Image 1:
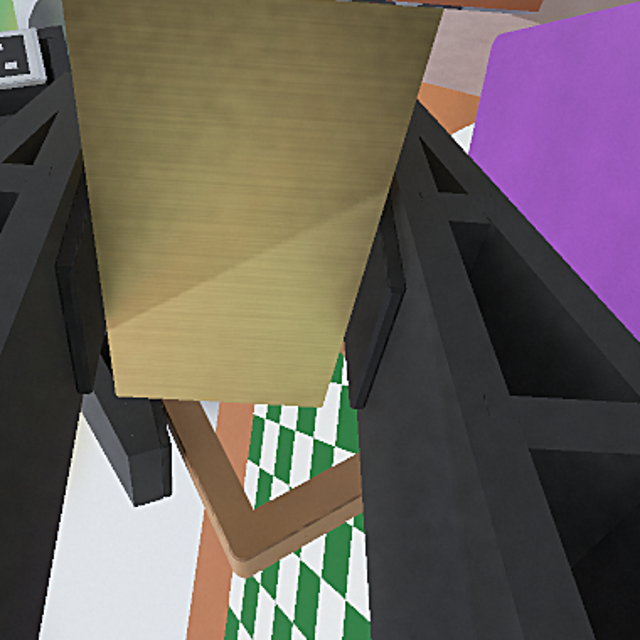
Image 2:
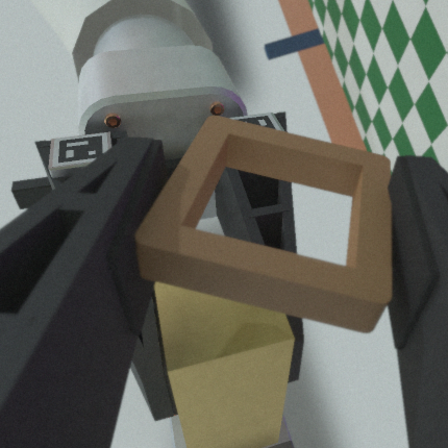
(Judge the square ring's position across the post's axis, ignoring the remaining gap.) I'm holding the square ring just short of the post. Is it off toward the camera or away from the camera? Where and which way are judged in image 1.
It's off away from the camera.
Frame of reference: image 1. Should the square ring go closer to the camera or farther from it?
Closer
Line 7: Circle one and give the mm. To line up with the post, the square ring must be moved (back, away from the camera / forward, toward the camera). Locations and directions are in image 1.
Forward, toward the camera, 2.2 mm
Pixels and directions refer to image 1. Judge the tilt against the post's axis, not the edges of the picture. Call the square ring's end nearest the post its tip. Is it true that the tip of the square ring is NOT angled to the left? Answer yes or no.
no
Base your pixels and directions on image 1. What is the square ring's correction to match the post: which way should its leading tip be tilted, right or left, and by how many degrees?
Right, 6 degrees
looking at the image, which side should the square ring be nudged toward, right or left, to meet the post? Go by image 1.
left
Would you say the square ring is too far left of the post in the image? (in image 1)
No
